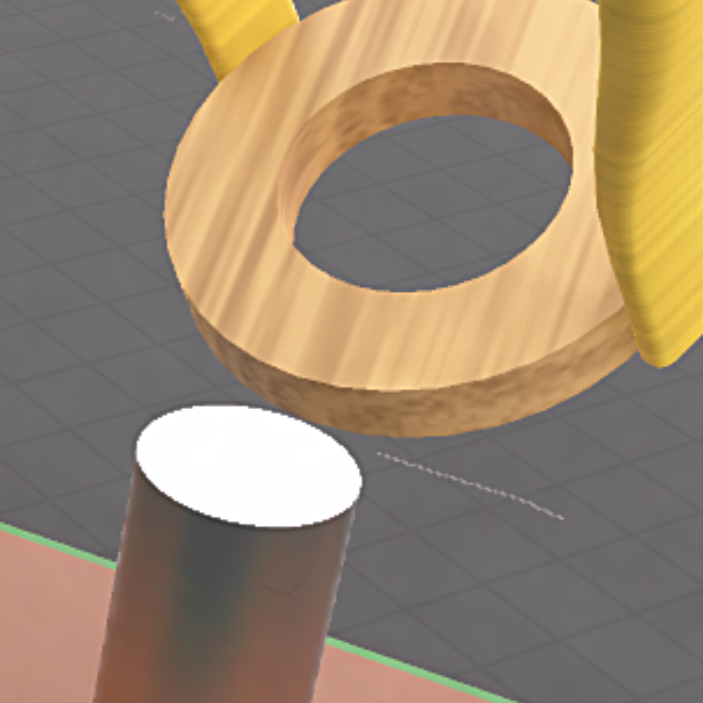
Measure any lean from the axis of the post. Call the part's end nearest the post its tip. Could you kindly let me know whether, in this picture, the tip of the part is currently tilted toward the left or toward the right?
The tip is tilted toward the right.

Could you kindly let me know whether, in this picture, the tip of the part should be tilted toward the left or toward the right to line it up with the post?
The tip should be tilted toward the left.

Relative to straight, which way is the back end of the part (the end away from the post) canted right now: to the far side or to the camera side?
Camera side

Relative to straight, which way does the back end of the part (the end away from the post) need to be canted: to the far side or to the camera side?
Far side

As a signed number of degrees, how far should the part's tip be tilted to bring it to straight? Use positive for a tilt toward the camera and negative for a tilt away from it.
+29°

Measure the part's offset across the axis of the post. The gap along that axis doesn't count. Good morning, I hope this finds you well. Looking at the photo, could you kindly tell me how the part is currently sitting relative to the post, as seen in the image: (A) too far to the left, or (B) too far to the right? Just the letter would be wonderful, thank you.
B

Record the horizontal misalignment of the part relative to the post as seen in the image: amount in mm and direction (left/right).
14.1 mm right

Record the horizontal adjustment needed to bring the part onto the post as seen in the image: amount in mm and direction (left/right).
14.1 mm left

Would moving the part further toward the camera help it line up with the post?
No

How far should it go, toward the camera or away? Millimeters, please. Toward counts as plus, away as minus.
-7.5 mm

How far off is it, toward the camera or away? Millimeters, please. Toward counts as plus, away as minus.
+7.5 mm
